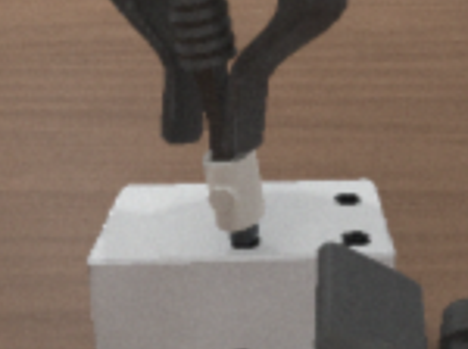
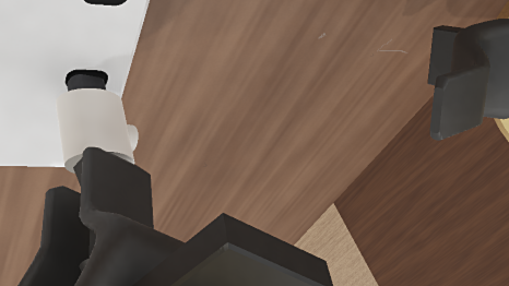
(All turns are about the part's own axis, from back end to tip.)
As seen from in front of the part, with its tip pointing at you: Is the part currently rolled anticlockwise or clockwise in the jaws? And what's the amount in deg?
8.7 degrees clockwise
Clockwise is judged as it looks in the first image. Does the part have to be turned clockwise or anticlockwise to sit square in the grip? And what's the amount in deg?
8.7 degrees clockwise
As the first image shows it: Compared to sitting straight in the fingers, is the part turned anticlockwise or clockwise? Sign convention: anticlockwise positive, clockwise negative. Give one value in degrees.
8.7
